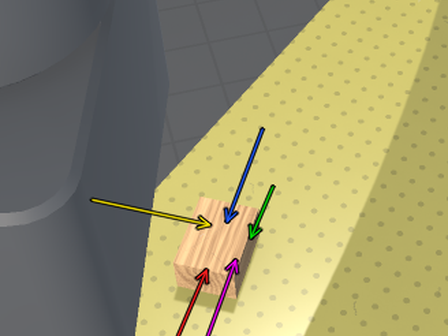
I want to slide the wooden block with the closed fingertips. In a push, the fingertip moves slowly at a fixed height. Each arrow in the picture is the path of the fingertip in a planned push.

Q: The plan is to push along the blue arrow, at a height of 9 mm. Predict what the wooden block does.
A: It slides along with almost no turn.
